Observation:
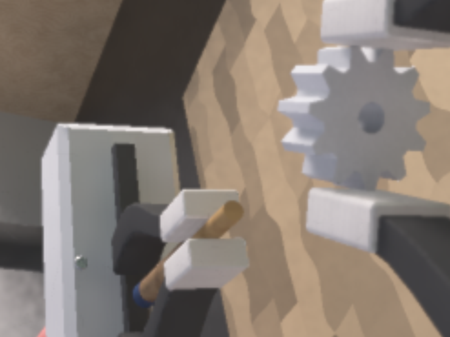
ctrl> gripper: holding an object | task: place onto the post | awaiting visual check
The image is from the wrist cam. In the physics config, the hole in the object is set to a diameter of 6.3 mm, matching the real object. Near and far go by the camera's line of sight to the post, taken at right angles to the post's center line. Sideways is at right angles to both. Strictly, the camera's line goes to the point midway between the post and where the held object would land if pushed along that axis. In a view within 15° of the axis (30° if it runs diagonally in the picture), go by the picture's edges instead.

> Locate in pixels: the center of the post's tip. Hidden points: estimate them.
(233, 210)
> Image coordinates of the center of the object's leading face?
(338, 115)
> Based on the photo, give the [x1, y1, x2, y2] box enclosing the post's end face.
[223, 200, 243, 220]
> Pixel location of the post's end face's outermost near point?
(226, 216)
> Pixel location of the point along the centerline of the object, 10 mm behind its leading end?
(365, 117)
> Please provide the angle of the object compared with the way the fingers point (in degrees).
0 deg
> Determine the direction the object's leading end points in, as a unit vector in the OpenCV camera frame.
[-0.44, -0.01, 0.90]
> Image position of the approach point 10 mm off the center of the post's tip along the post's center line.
(247, 196)
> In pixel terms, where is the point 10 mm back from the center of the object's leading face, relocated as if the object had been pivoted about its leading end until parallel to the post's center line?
(362, 93)
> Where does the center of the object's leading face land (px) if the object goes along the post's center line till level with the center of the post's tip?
(228, 219)
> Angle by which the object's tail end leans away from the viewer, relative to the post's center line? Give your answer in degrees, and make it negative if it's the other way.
-18
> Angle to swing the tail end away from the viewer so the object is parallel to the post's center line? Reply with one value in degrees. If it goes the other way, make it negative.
18
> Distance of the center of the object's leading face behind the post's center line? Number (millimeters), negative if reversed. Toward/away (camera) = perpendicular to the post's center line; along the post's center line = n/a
-3
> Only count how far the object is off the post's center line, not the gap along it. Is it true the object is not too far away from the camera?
Yes
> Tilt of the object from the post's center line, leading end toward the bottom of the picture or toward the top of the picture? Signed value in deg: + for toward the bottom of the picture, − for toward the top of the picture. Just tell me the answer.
-24
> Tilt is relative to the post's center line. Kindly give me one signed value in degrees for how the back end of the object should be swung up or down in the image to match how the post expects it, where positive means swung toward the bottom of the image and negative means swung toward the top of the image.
-24°
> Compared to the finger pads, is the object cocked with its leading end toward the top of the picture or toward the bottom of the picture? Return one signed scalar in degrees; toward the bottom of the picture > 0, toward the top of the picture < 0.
0
